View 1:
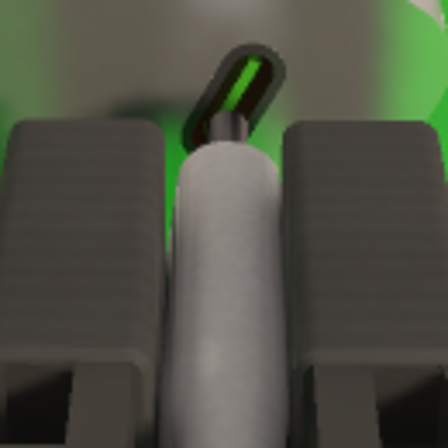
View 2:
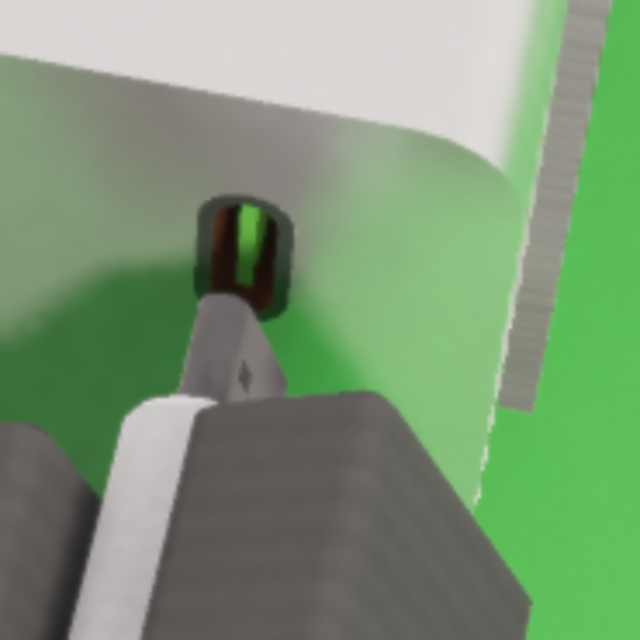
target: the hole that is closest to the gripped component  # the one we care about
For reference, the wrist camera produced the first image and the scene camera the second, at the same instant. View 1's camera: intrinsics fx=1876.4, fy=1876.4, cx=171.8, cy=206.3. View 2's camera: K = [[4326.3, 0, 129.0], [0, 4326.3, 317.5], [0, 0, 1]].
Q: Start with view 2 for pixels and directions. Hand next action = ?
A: Roll the gripped component 20 deg clockwise, as seen from its rear end. Shift the gripped component 1.0 mm left and 2.8 mm towards the camera. Then push it straight in.
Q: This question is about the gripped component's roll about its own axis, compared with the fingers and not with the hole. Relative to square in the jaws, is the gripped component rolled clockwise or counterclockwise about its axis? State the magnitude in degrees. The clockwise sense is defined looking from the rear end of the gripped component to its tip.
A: 8 deg clockwise
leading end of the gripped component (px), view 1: (222, 159)
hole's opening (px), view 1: (232, 105)
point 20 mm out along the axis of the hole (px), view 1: (233, 271)
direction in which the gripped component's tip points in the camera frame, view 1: [0.02, -0.55, 0.84]
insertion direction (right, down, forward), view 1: [0.02, -0.55, 0.84]
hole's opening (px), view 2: (243, 259)
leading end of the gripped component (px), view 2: (245, 341)
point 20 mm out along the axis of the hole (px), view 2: (155, 626)
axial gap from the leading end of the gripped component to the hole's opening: 2.6 mm
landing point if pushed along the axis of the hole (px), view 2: (255, 295)
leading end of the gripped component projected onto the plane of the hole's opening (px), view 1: (222, 140)
